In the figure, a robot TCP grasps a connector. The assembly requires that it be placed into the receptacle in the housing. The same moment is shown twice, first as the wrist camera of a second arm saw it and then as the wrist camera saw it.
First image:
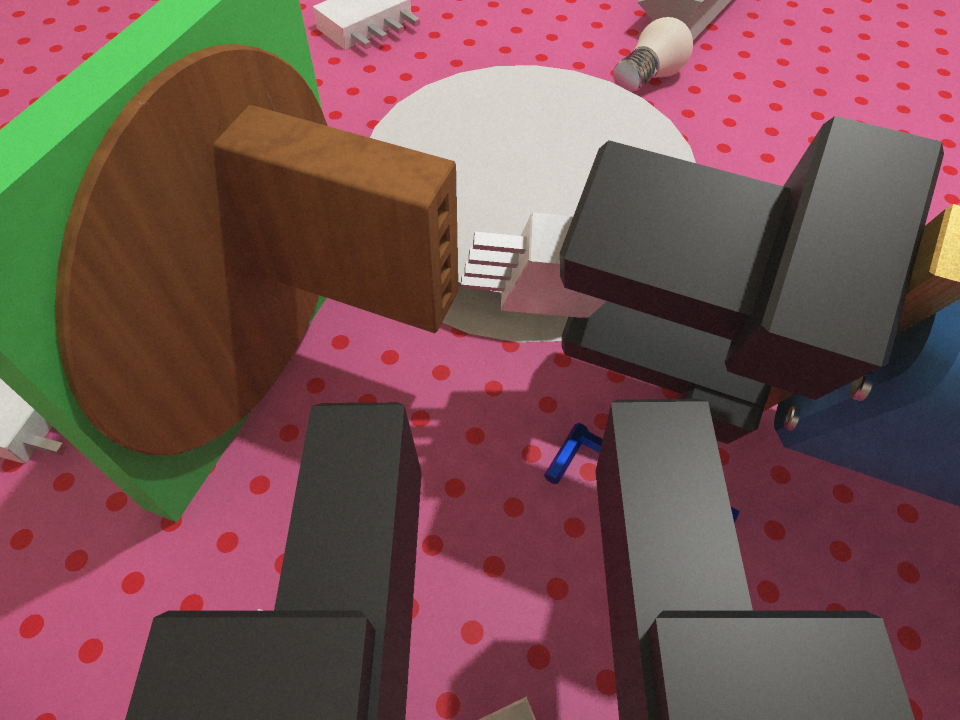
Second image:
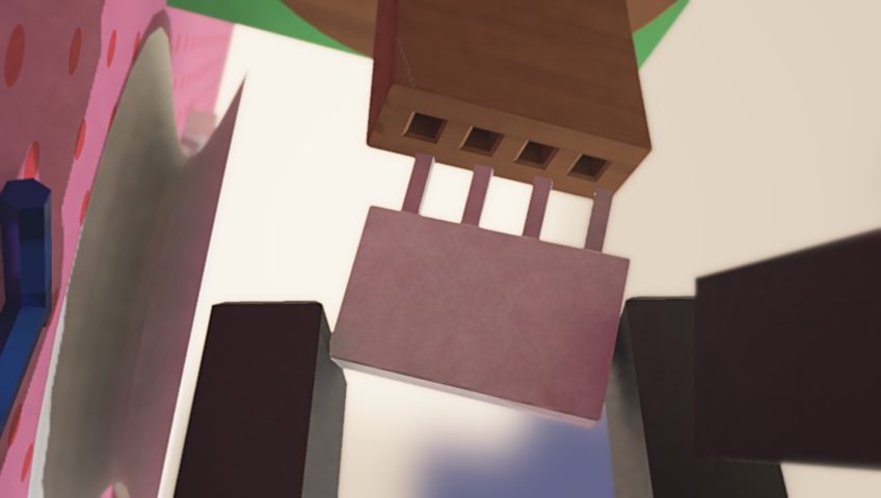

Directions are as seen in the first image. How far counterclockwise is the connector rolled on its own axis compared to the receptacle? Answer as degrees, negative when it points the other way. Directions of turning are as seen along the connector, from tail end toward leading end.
21.2
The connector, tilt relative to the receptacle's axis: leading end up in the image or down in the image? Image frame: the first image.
down
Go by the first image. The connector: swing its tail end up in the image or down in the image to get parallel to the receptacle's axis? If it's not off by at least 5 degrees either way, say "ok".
down
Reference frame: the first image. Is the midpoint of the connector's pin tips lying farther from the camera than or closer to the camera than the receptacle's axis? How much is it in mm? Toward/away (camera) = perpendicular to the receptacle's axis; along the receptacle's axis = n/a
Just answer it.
closer, 0.4 mm
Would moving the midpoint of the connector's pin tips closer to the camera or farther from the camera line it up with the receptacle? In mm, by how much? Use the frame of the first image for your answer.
farther, 0.4 mm
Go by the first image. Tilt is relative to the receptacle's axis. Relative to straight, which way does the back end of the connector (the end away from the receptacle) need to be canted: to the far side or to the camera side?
Camera side
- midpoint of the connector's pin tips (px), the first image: (467, 262)
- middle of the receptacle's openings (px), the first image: (445, 255)
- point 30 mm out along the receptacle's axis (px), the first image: (590, 300)
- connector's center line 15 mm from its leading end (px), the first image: (542, 269)
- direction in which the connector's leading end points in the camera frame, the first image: [-0.99, -0.08, -0.11]
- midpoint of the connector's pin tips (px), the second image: (513, 175)
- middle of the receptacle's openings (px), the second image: (509, 148)
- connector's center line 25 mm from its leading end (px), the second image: (469, 358)
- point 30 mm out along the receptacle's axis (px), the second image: (518, 346)
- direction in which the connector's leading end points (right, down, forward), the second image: [0.24, -0.93, 0.28]
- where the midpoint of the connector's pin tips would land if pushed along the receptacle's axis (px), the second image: (512, 147)
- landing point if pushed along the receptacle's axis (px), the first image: (444, 255)
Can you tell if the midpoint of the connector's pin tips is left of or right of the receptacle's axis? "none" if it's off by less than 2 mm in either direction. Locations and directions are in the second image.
none
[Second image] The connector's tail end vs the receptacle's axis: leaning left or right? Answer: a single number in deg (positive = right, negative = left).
-14.9
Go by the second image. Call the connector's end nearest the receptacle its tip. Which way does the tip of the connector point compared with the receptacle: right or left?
Right
